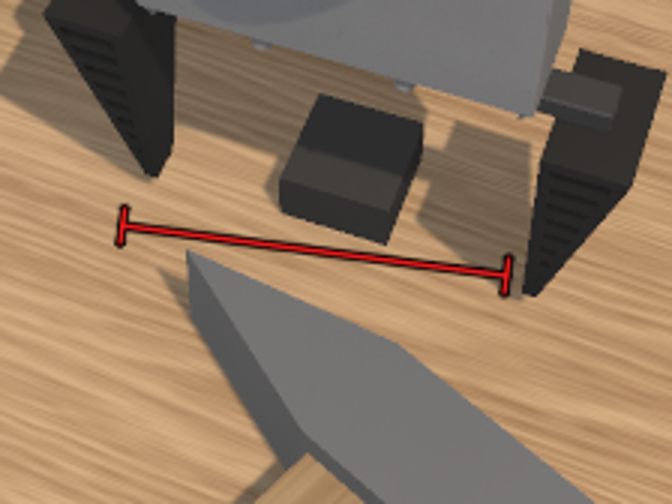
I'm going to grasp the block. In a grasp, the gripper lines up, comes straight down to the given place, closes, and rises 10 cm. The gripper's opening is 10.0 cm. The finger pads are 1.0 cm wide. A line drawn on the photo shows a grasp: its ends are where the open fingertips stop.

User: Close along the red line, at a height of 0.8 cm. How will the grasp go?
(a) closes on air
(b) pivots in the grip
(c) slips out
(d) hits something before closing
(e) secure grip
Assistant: a
